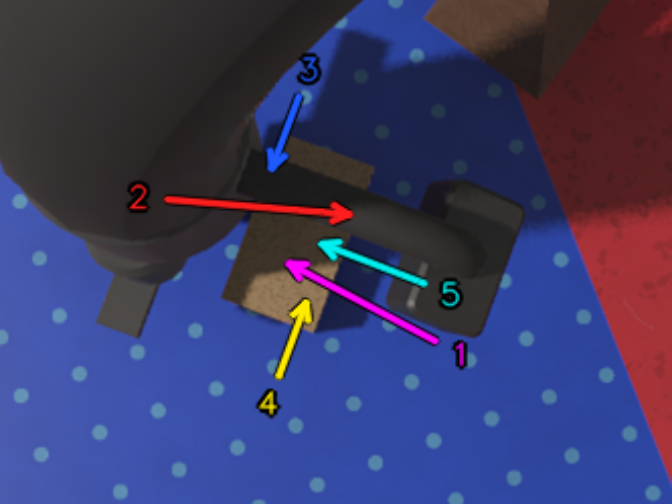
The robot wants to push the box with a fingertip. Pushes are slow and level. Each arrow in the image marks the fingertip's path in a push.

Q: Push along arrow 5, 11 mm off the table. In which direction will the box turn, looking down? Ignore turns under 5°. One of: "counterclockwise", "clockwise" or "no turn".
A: no turn
